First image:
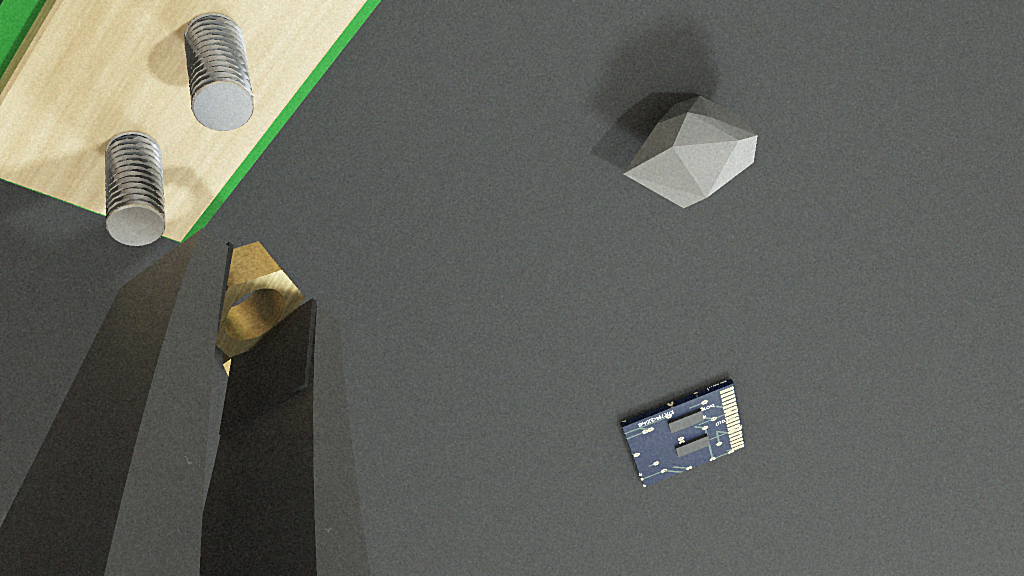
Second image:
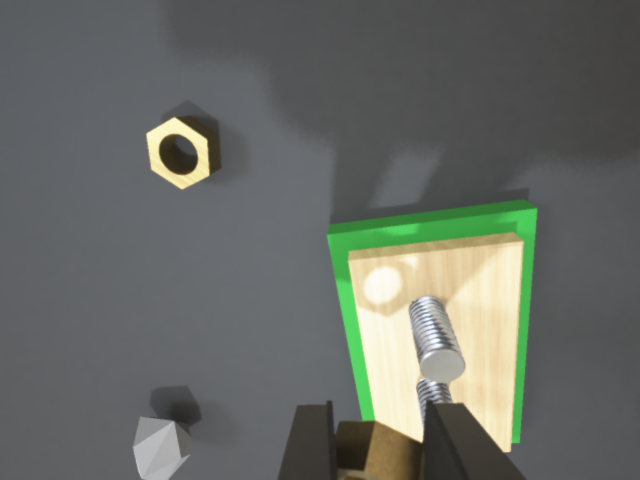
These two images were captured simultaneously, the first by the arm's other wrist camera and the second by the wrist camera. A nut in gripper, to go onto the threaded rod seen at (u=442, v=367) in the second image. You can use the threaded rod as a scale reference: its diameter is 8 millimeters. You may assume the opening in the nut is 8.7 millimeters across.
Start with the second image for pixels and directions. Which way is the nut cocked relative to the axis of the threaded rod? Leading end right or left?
Right

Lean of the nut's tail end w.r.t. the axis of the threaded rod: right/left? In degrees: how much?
17 degrees left

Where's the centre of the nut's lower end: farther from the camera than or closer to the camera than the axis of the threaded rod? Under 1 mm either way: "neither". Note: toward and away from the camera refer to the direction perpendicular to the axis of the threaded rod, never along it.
Farther

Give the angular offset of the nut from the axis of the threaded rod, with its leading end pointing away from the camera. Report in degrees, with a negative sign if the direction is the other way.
-14

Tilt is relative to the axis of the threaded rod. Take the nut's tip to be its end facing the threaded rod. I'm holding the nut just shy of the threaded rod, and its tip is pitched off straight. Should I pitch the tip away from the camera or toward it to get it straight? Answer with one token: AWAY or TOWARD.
AWAY

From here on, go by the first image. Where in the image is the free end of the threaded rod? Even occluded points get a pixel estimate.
(136, 226)

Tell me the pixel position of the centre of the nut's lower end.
(232, 283)

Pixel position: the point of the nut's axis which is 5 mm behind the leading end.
(249, 306)

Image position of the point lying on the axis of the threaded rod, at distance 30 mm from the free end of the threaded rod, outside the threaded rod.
(142, 398)

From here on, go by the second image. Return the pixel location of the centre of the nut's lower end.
(382, 440)

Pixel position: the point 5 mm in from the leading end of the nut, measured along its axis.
(375, 476)

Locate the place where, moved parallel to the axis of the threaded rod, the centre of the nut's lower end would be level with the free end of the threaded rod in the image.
(379, 388)

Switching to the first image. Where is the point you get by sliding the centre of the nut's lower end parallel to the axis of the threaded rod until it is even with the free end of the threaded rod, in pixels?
(226, 233)
